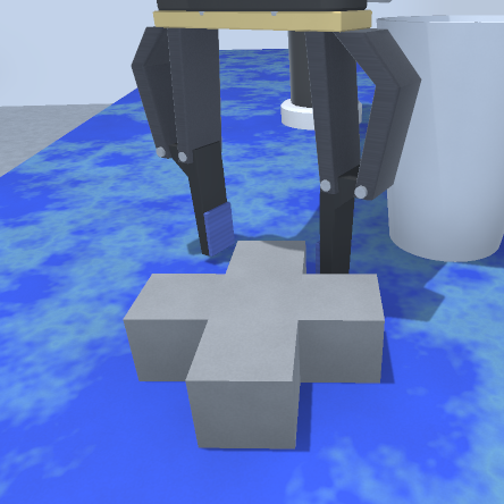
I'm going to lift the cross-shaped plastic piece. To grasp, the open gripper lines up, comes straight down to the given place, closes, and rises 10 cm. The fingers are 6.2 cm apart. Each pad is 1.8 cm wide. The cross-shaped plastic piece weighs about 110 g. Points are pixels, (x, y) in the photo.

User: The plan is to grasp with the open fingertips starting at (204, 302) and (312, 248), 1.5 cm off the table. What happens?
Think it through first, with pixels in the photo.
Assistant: Way in: a finger hits the cross-shaped plastic piece at (194, 274).
Answer: A finger hits the cross-shaped plastic piece on the way in.
